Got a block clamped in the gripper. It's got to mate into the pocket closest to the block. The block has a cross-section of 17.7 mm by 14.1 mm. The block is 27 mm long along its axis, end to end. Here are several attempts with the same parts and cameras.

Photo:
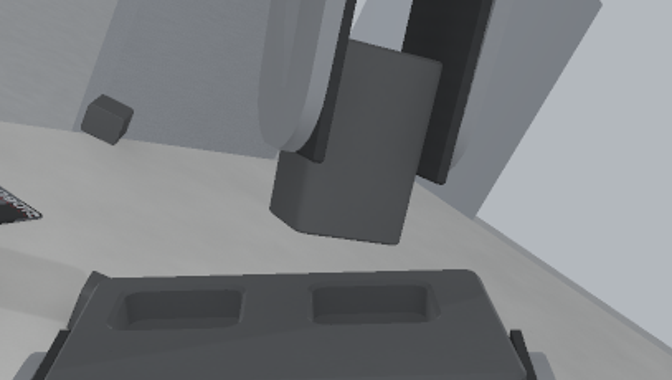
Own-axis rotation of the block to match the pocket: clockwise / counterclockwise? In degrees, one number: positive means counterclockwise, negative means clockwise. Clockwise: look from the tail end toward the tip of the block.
-20.2
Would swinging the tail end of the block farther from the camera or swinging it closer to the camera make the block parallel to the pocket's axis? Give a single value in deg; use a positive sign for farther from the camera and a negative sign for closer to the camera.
-8.3
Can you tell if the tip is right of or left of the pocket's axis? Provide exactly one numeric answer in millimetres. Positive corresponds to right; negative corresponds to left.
-6.1
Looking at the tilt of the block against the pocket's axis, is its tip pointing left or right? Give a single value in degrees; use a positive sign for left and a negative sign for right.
12.9
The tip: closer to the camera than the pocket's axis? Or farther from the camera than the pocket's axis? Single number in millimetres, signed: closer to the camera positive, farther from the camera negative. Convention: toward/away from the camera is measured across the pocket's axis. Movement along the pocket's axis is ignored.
0.0
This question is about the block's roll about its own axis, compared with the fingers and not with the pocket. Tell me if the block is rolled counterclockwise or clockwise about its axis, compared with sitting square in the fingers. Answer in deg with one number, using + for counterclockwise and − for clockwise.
0.0
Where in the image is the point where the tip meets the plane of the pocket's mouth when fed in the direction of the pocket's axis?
x=334, y=301

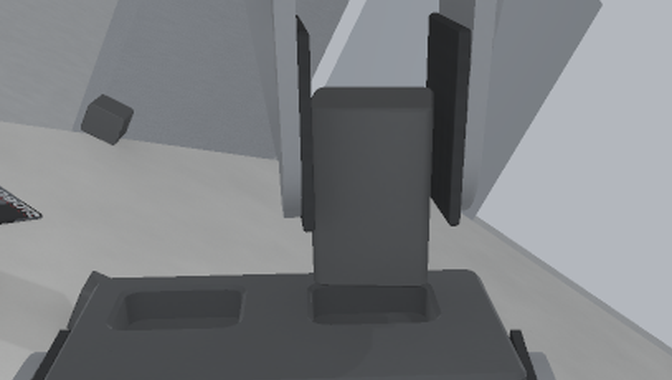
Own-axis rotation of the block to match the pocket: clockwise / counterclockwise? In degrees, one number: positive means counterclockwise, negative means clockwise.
7.1
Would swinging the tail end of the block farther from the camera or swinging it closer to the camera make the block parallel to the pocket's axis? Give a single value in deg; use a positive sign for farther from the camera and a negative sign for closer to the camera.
2.2
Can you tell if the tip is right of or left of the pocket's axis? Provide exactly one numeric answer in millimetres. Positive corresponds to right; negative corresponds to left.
0.0
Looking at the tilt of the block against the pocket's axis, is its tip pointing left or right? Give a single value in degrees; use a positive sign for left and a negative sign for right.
-0.5
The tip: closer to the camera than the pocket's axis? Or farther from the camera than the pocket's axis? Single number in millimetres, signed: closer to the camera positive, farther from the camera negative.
-1.8
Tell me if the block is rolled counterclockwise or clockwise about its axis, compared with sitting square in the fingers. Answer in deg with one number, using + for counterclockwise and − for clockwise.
-10.8
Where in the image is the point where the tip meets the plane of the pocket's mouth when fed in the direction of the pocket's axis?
x=371, y=296

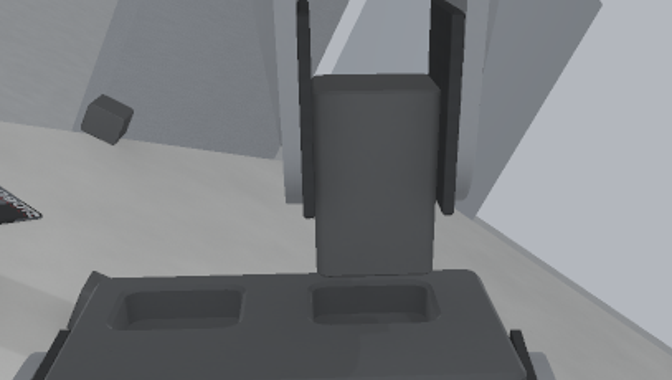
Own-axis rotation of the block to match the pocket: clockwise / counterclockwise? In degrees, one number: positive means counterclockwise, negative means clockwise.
0.0
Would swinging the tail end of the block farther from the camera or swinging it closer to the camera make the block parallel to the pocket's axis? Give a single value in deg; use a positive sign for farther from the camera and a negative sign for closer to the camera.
0.0
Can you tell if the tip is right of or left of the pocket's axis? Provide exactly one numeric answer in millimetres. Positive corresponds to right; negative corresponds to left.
0.0
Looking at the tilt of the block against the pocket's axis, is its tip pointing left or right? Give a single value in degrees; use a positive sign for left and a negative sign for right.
0.0
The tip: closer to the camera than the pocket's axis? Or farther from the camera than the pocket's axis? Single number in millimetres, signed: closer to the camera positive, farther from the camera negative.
0.0
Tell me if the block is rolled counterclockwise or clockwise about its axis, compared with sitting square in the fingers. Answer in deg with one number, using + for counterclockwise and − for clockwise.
0.0
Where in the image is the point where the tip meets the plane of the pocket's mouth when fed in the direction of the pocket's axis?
x=372, y=300
